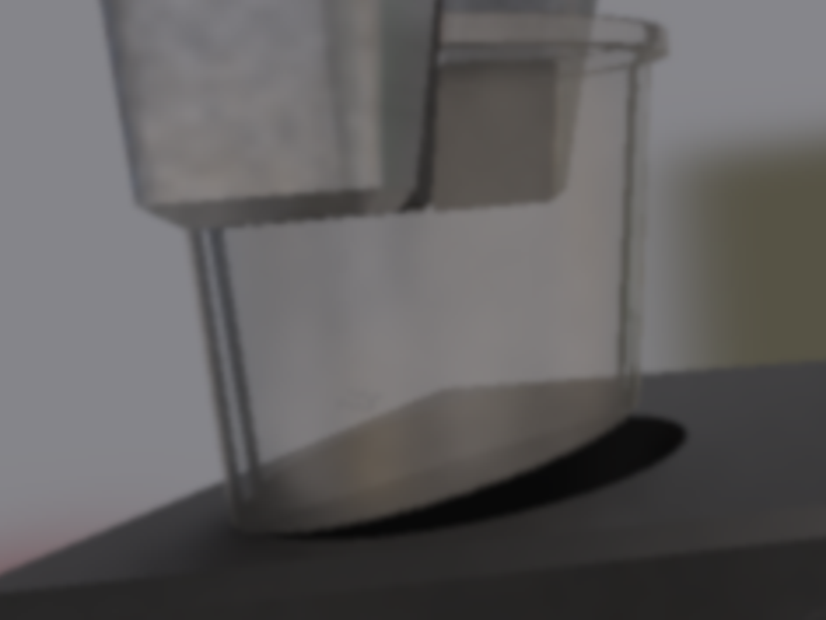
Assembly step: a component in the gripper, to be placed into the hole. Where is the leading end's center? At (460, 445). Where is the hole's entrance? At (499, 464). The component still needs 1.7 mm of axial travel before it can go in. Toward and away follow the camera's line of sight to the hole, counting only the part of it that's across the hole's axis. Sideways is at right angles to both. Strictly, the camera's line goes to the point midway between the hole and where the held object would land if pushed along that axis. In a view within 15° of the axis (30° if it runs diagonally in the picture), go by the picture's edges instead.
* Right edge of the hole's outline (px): (685, 428)
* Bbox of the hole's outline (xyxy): [255, 414, 686, 540]
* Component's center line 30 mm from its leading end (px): (442, 54)
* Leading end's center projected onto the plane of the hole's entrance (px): (458, 469)

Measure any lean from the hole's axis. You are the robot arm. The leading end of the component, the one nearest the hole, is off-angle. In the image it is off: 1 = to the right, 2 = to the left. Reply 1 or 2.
1

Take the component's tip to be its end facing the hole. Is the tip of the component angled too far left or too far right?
Too far right

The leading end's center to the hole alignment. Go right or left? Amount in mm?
Right, 2.5 mm

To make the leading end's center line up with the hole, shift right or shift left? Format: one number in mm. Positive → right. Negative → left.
2.5
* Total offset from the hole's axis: 2.6 mm
